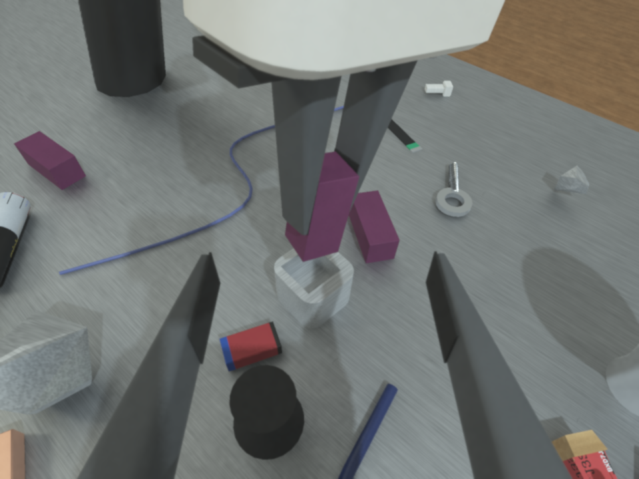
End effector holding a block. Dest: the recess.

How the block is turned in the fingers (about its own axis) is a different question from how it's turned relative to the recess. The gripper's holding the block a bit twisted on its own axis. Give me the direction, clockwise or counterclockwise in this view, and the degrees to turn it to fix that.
Counterclockwise, 13.8°
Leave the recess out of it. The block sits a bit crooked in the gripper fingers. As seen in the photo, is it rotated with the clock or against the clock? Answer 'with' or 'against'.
with
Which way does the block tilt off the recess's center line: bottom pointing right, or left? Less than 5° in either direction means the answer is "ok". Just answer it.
Left
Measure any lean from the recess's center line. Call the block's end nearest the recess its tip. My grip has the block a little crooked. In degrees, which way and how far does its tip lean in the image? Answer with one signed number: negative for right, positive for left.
7.7°
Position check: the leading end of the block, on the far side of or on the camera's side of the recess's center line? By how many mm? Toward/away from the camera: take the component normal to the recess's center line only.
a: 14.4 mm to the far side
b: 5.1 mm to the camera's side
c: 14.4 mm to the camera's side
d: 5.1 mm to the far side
b
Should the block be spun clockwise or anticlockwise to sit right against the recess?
anticlockwise
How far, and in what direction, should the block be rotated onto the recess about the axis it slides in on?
13.7 degrees counterclockwise
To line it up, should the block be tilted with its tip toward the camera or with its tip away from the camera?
Tilt it 8.2° with its tip away from the camera.
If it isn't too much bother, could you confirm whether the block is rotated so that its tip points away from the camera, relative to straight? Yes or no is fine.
No
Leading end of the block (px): [311, 243]
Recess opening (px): [310, 268]
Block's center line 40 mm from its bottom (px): [324, 181]
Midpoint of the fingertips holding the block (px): [316, 216]
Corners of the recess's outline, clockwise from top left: [280, 266], [312, 244], [340, 269], [308, 293]
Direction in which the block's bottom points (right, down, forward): [-0.17, 0.71, 0.68]
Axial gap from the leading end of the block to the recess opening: 29.9 mm
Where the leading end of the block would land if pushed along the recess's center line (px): [310, 275]
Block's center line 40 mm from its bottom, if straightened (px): [312, 189]
